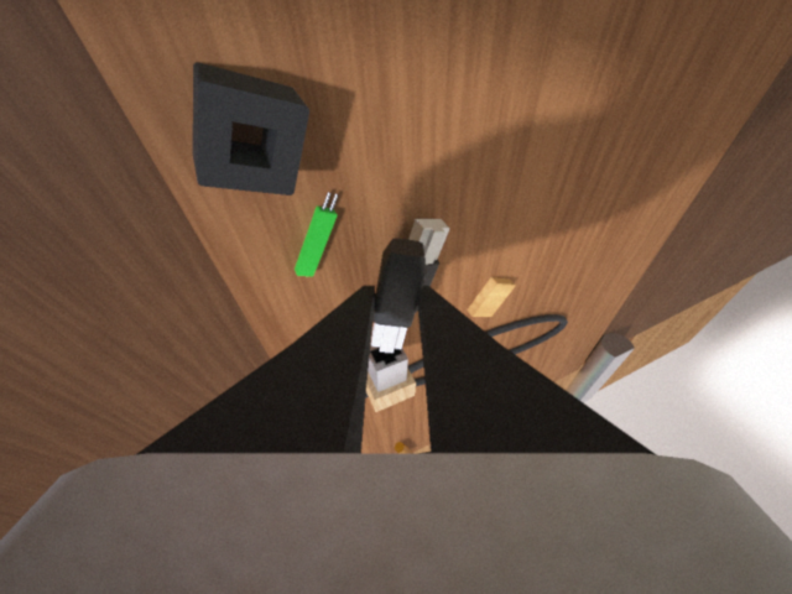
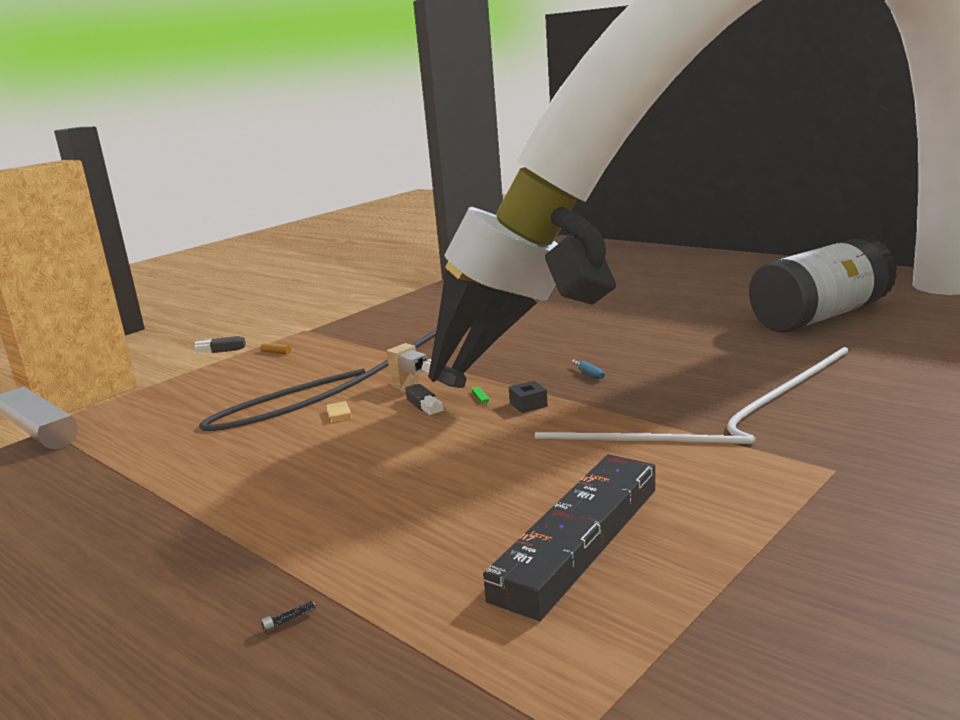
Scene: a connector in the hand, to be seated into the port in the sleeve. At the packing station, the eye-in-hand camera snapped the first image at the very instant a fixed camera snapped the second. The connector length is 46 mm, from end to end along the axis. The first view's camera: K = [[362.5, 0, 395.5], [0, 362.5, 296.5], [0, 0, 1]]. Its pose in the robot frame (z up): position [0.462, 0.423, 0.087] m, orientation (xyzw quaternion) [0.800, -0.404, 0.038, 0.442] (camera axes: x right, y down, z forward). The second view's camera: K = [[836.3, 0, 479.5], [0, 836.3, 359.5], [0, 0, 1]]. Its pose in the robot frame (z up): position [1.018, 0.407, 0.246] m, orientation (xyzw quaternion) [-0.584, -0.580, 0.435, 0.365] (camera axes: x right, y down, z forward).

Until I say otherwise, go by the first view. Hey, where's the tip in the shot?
(386, 341)
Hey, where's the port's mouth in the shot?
(385, 352)
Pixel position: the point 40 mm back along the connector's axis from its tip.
(404, 262)
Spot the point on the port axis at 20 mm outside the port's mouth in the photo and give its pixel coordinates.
(385, 323)
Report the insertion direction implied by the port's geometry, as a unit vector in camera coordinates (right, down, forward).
[0.00, 0.67, 0.74]
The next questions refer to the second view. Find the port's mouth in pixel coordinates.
(420, 364)
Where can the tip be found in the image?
(428, 366)
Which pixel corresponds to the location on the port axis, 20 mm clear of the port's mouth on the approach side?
(437, 370)
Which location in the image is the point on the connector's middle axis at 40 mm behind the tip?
(455, 379)
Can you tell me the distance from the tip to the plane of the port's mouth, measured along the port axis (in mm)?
9.4 mm
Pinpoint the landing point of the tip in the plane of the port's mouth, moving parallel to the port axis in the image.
(420, 363)
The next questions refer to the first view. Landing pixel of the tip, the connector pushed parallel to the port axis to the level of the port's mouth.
(386, 354)
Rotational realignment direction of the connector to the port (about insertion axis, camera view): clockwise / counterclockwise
counterclockwise
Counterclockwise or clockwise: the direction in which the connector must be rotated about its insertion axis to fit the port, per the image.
counterclockwise
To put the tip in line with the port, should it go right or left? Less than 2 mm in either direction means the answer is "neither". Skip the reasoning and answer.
neither
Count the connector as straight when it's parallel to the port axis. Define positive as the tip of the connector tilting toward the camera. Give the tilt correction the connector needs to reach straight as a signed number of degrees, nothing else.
-4
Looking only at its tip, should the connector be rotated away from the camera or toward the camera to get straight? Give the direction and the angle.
Away from the camera, 4°
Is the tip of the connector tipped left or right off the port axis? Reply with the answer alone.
Left
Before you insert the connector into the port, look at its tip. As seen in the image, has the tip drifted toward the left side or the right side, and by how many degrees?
The left side, 9 degrees
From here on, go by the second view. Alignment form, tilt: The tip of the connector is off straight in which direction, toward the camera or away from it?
The tip is off straight by 9° away from the camera.
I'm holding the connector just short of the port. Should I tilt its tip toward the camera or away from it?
Toward the camera.
